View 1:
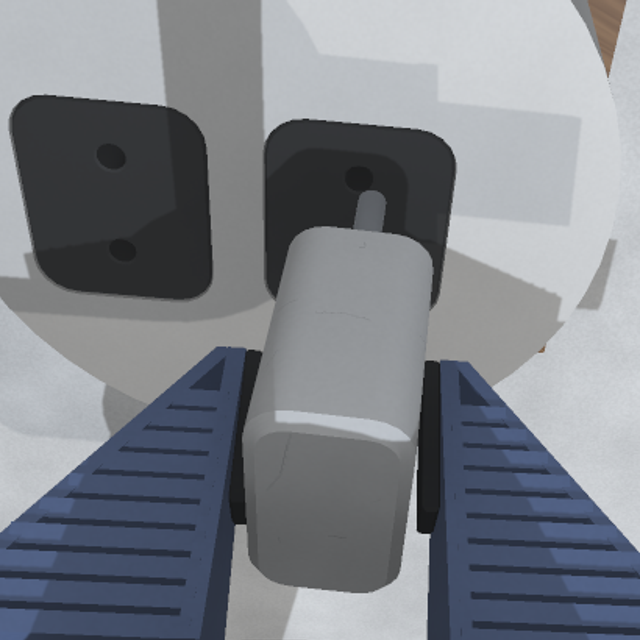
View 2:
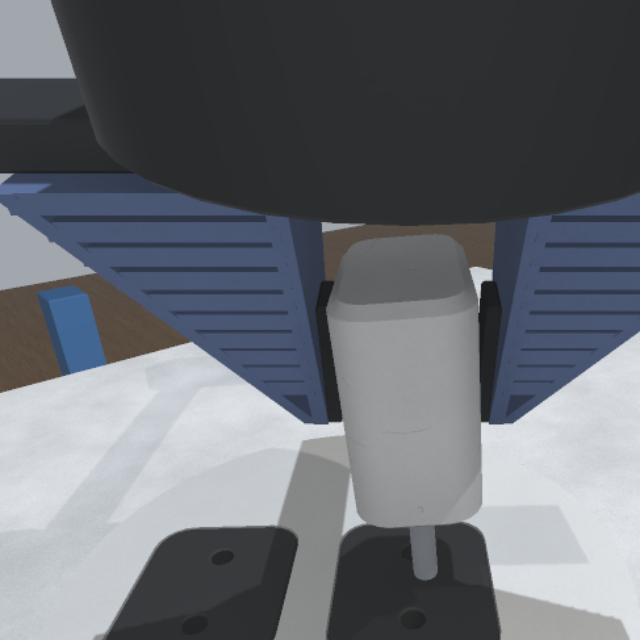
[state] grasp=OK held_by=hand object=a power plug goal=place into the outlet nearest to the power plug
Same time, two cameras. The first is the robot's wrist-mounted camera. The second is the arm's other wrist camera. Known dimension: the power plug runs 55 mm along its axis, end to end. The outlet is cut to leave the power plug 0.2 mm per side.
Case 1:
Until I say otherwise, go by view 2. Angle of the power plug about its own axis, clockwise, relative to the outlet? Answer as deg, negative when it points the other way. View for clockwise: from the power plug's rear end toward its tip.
0
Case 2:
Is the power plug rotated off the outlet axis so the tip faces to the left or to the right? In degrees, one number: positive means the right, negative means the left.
3
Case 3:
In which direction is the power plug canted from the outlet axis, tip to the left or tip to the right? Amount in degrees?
3° right
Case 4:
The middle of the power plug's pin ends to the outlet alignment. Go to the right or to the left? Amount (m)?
0.0027 m left
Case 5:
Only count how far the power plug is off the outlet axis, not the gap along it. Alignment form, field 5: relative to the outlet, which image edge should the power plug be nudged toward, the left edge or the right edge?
Left edge
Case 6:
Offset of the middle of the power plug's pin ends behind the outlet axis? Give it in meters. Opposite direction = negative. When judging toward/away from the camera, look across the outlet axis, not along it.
0.0026
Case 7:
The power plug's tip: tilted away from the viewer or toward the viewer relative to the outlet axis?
away
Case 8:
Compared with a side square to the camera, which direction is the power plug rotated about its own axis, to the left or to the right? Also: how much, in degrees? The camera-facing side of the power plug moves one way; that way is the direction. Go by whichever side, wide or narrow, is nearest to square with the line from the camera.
2° left
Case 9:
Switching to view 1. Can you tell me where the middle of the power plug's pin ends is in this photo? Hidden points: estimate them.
(369,246)
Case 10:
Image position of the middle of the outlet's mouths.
(355,227)
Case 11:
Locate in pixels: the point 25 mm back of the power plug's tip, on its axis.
(352,352)
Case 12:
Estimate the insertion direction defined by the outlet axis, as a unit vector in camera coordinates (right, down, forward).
[0.02, -0.67, 0.74]
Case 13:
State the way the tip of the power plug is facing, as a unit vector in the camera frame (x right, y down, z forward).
[0.07, -0.71, 0.70]
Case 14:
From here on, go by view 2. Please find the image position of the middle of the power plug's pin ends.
(424,537)
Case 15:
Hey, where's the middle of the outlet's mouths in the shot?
(412,582)
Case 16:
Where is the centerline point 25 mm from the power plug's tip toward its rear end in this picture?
(415,431)
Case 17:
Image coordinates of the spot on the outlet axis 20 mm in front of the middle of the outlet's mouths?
(409,499)
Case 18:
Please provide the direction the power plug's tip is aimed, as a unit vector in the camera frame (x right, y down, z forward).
[0.08, 0.86, 0.50]
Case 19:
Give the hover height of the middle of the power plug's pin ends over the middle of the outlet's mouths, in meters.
0.0090
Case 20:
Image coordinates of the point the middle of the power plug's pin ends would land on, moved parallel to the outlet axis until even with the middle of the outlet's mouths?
(425,572)
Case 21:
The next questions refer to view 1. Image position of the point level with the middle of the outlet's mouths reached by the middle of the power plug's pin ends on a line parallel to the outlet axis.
(372,216)
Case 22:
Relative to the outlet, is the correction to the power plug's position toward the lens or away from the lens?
Away from the lens
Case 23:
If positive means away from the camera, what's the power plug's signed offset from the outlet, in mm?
-2.7 mm
